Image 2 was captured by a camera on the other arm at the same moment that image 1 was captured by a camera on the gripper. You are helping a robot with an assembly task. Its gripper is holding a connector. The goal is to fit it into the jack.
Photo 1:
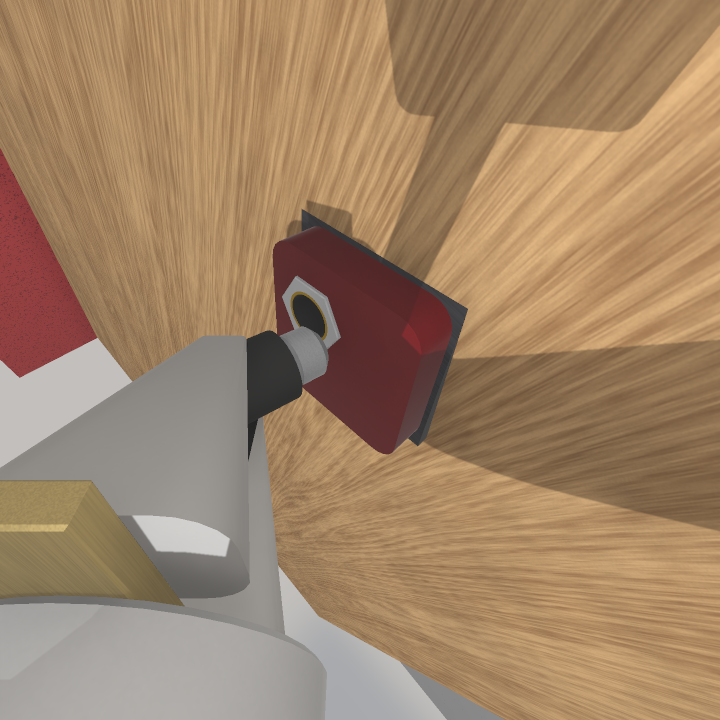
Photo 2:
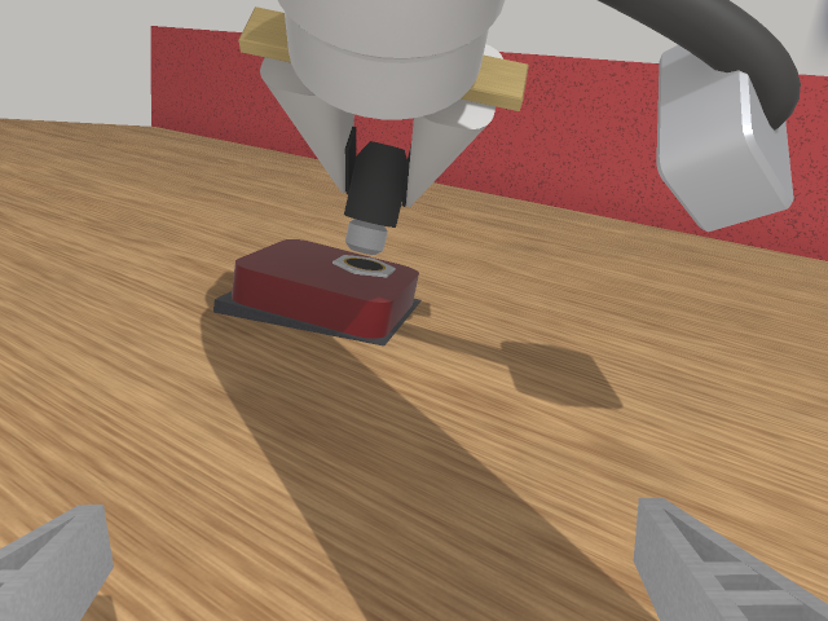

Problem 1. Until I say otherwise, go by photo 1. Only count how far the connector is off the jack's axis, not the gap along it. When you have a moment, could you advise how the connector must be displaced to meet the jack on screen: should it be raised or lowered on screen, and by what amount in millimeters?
Raised, 11.0 mm
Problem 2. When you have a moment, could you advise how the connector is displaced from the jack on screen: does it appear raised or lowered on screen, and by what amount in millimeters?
Lowered, 11.0 mm
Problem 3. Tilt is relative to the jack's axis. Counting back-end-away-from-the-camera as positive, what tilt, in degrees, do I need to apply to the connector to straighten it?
-4.0 degrees
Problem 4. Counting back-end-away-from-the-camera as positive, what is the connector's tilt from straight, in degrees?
4.0 degrees
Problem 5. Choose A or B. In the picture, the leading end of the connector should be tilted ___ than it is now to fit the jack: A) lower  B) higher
B
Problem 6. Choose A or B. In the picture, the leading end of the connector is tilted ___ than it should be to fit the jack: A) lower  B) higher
A
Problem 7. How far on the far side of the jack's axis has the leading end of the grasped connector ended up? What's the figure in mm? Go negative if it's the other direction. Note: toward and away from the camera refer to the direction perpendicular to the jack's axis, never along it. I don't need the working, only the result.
-11.2
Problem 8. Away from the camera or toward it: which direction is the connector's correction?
Away from the camera.
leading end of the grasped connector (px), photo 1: (317, 348)
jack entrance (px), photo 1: (308, 317)
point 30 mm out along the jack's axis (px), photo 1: (240, 355)
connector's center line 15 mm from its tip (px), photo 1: (279, 366)
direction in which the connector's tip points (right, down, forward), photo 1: [0.77, -0.40, 0.50]
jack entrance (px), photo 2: (364, 264)
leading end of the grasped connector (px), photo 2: (362, 251)
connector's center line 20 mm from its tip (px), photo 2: (373, 207)
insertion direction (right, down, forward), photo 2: [-0.20, 0.93, 0.32]
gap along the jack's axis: 9.8 mm
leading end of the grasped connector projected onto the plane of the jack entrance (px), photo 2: (359, 272)
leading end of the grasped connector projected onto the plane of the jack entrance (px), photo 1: (338, 335)
